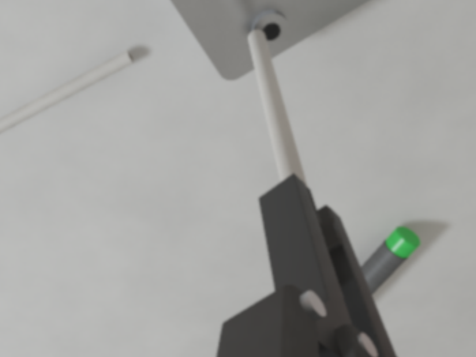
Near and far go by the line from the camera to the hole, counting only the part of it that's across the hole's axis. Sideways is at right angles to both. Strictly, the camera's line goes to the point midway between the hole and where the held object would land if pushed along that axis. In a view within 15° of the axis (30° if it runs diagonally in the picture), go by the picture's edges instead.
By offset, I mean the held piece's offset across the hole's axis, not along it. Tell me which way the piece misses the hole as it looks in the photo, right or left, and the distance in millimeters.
Left, 6.0 millimeters
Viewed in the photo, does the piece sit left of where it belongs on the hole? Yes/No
Yes
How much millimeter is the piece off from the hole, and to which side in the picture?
6.0 mm to the left
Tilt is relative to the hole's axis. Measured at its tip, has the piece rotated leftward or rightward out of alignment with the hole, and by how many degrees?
Rightward, 2.2°
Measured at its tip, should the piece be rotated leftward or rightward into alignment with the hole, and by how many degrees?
Leftward, 2.2°
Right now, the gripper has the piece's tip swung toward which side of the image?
Right
